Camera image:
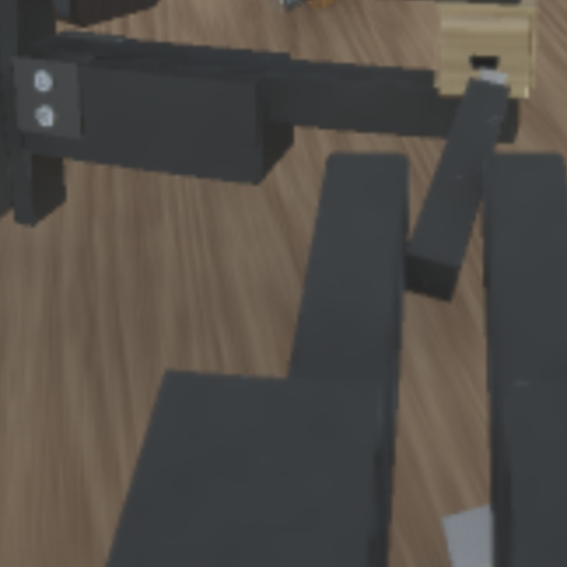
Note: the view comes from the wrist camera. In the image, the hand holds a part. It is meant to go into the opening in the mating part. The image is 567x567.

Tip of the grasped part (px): (493, 75)
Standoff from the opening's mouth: 10 mm
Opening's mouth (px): (484, 62)

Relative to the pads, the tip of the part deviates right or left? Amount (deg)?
Right, 10°
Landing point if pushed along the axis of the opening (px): (494, 59)

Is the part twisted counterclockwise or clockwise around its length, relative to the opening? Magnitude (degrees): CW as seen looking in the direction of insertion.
Can't tell exactly from this view: somewhere between 36° clockwise and 1° clockwise. A closer look or another angle would help.

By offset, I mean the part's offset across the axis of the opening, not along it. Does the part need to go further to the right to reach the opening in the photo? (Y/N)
N
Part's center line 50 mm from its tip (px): (441, 236)

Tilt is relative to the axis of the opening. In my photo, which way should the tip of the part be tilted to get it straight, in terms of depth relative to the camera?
Away from the camera

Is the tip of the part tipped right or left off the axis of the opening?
Right

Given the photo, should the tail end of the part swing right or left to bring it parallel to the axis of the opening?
Right
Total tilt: 11°
